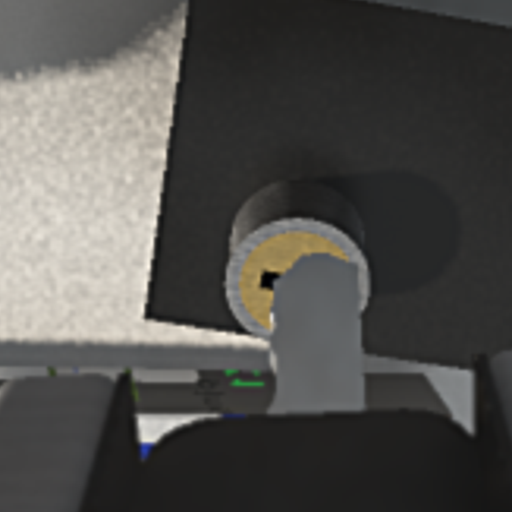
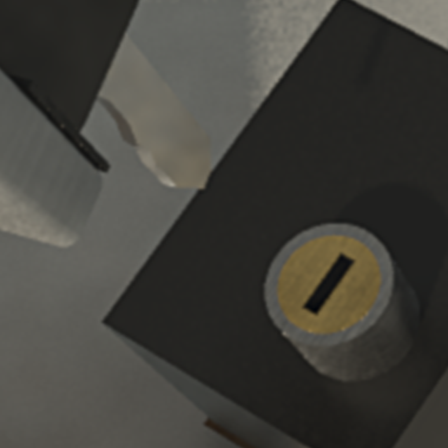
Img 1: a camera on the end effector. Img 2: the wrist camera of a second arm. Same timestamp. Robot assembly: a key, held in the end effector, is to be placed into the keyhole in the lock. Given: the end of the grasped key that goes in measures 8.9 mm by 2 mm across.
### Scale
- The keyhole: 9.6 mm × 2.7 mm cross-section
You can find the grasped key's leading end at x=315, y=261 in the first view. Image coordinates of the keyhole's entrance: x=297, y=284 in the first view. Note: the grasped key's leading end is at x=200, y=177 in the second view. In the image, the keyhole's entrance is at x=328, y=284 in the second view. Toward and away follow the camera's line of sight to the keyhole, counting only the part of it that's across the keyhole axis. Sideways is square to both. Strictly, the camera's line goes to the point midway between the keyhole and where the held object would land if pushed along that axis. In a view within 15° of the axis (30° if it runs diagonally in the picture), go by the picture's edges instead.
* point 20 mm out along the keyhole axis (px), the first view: x=296, y=368
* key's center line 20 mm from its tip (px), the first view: x=313, y=364
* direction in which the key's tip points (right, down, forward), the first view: [0.01, -0.39, 0.92]
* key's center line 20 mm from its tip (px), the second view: x=134, y=102
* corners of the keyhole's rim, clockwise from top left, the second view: x=340, y=252, x=355, y=260, x=316, y=316, x=301, y=307
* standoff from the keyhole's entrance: 19.6 mm
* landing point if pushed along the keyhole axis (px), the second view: x=255, y=244
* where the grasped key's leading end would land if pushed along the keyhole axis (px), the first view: x=313, y=191
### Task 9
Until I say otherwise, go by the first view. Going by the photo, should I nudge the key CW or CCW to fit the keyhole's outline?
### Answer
Nudge it 14° CW.
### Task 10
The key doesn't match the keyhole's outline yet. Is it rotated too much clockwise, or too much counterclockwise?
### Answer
It's rotated too much counterclockwise.
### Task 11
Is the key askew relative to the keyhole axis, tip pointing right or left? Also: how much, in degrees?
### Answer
1° right
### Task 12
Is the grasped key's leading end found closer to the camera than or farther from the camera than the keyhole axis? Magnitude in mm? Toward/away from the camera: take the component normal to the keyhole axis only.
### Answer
12.9 mm closer
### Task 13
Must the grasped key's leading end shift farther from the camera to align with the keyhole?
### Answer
yes
